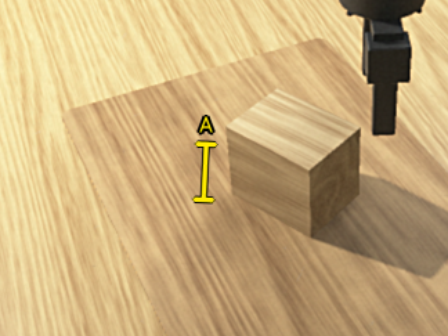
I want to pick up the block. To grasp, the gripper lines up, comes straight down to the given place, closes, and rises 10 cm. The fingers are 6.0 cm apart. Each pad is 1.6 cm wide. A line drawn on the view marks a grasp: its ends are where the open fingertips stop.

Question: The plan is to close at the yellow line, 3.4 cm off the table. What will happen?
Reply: The fingers miss it, and close on air.
